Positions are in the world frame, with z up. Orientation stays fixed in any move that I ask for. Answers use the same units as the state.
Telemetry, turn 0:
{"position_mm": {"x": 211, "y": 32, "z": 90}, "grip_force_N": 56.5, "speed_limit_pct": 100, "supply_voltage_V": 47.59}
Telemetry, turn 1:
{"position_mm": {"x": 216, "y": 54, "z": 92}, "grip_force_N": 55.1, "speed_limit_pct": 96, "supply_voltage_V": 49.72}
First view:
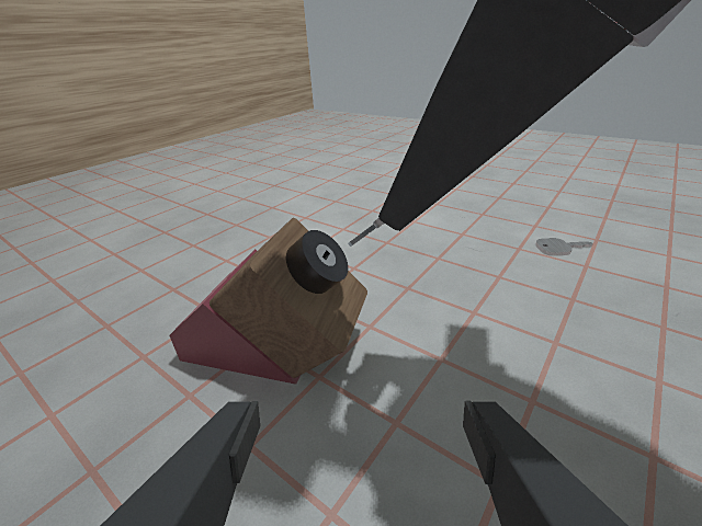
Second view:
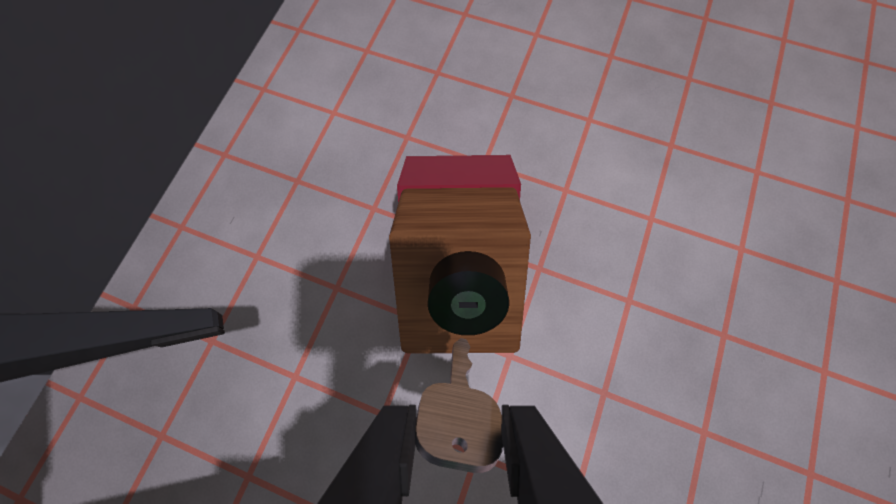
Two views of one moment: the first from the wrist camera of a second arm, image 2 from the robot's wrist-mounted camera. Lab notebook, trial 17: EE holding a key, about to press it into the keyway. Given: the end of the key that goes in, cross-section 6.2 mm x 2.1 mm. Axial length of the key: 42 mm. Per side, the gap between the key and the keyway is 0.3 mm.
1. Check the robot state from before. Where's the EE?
{"x": 216, "y": 54, "z": 92}
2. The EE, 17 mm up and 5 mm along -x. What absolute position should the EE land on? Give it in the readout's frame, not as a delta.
{"x": 211, "y": 54, "z": 109}
